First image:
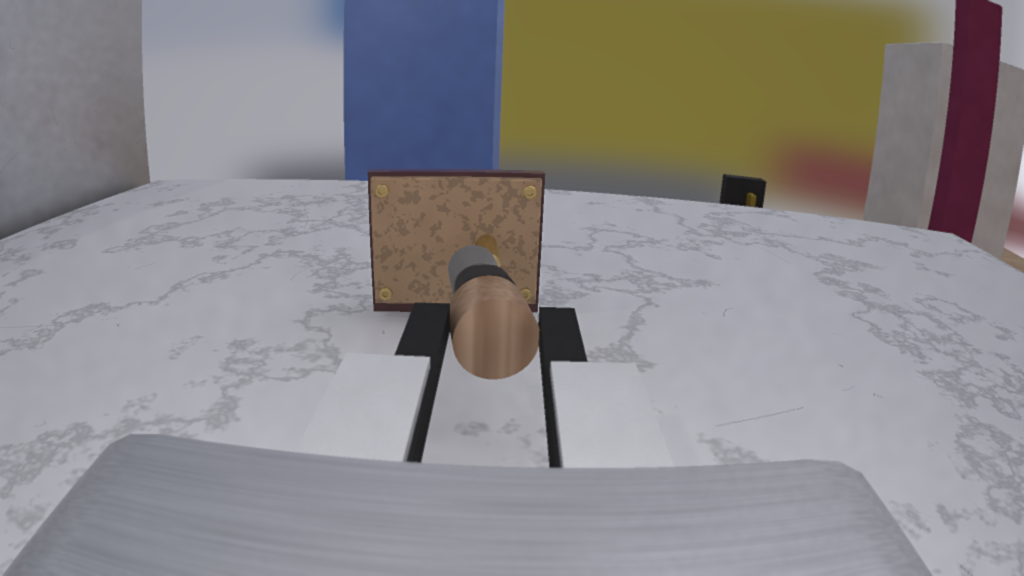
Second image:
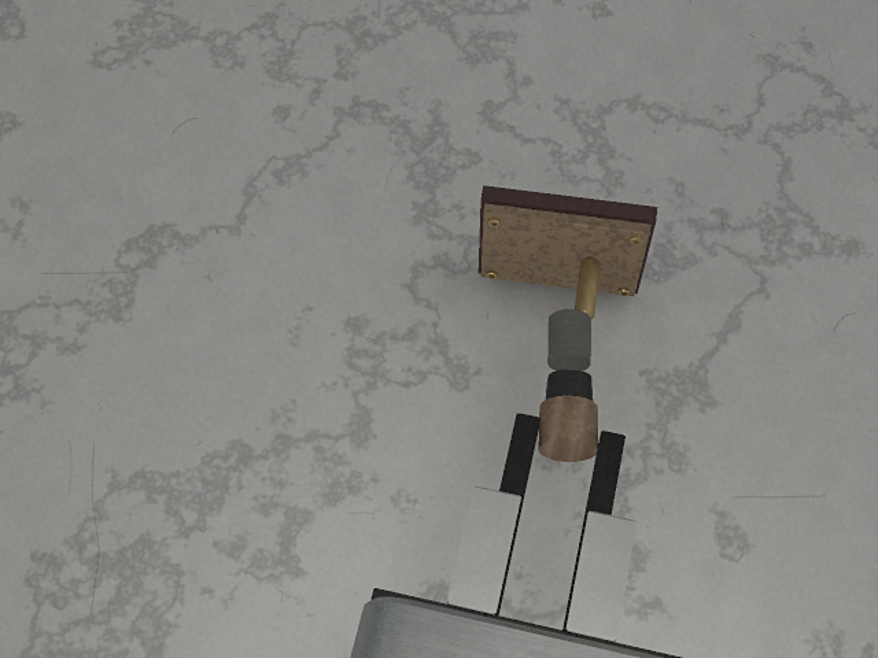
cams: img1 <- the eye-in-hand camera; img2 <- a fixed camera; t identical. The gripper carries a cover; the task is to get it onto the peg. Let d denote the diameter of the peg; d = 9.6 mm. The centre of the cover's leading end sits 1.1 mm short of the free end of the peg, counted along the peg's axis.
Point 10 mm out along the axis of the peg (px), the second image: [581, 337]
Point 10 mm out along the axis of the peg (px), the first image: [489, 274]
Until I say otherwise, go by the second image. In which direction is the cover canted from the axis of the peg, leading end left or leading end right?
Left
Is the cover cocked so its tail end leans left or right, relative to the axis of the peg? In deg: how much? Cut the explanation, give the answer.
Right, 5.5°
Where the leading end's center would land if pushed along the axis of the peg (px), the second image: [570, 317]
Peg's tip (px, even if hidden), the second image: [584, 318]
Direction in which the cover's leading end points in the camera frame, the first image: [-0.17, -0.35, 0.92]
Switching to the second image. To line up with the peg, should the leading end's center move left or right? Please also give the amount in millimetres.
Right, 6.6 mm
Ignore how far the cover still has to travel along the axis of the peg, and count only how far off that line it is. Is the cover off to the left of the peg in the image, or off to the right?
It's off to the left.
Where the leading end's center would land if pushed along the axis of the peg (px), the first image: [472, 267]
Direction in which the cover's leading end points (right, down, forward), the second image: [0.06, -0.88, 0.47]
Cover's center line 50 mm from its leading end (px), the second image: [568, 416]
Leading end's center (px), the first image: [472, 268]
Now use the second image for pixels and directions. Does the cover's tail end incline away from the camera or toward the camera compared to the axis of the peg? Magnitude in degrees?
Toward, 0.6°
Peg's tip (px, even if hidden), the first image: [488, 266]
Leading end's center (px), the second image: [569, 319]
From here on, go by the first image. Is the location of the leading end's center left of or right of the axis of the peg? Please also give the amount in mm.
Left, 6.6 mm
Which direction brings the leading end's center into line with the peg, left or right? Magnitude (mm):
Right, 6.6 mm
